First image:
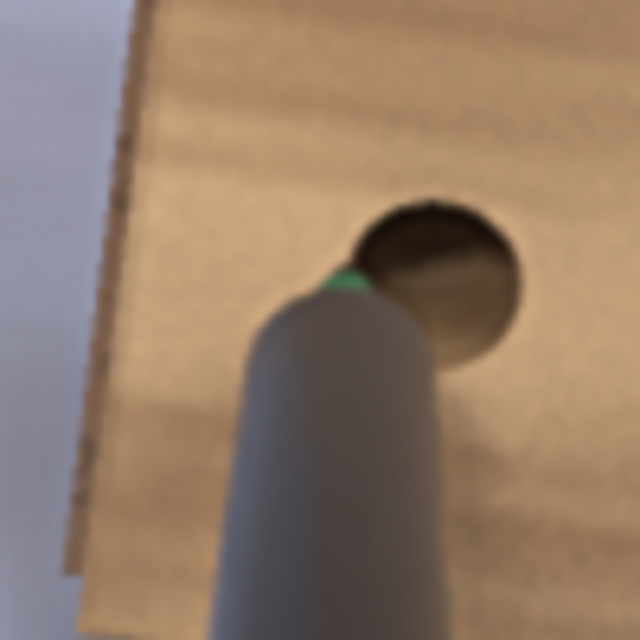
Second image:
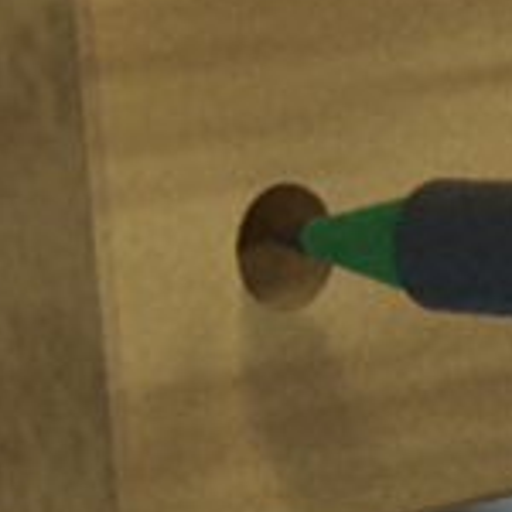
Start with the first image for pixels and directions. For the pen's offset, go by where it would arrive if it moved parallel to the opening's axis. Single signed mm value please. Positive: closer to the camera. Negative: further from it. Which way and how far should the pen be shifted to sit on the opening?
-2.1
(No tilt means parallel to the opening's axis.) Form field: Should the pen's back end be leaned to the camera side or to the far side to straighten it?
The back end should be leaned 2.4° to the far side.
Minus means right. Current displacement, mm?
4.6 mm
